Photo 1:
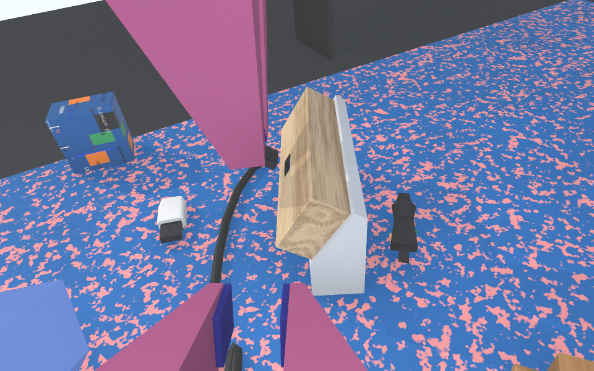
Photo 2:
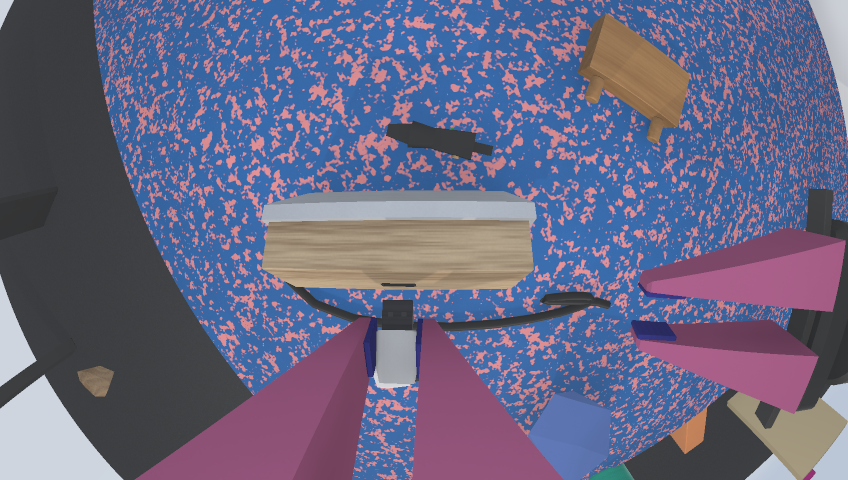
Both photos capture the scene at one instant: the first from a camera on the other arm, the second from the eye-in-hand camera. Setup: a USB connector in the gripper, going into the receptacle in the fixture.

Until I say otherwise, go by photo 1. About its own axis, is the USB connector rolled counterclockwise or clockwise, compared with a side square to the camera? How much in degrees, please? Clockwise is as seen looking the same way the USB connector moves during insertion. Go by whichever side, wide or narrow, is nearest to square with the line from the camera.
clockwise, 34°
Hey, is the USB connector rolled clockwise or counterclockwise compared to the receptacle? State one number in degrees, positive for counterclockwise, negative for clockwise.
0
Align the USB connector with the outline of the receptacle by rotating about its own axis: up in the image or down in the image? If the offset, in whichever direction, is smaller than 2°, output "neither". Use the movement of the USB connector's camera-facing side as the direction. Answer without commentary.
neither
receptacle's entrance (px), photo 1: [287, 165]
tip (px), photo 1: [276, 160]
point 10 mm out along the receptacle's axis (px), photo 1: [269, 157]
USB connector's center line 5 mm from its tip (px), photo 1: [267, 156]
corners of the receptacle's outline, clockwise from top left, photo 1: [289, 154], [289, 168], [285, 175], [285, 161]
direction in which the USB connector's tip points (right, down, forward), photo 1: [0.88, 0.35, 0.31]
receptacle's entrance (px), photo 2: [398, 284]
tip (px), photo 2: [398, 300]
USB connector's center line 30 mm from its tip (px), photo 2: [397, 376]
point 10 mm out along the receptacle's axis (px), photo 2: [397, 309]
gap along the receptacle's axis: 6.4 mm
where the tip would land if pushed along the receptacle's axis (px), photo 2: [398, 284]
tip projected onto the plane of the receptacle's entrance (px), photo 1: [287, 165]
